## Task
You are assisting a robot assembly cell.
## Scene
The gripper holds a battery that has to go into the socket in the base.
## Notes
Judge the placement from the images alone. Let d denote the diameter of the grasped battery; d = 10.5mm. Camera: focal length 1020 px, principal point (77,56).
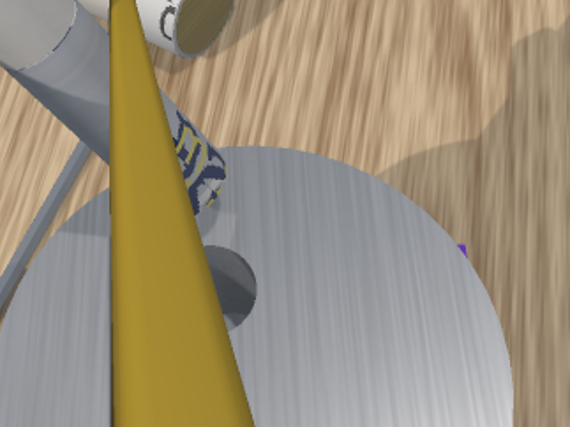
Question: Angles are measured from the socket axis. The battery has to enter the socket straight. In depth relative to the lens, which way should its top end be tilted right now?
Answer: Toward the lens
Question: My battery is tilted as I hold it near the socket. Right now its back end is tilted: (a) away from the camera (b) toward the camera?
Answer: a
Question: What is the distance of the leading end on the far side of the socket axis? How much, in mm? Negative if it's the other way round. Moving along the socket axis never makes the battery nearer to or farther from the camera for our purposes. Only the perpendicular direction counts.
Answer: 11
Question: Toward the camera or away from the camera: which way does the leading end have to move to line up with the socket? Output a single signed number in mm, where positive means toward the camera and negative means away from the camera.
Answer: 11
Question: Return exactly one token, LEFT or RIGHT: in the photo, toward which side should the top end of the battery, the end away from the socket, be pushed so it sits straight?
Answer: RIGHT
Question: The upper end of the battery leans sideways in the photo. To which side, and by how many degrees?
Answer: Left, 18°
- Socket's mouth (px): (207,289)
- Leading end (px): (189,182)
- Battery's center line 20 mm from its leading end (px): (100,93)
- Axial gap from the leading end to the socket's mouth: 7 mm
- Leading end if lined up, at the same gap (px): (198,263)
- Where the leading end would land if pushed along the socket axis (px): (199,210)
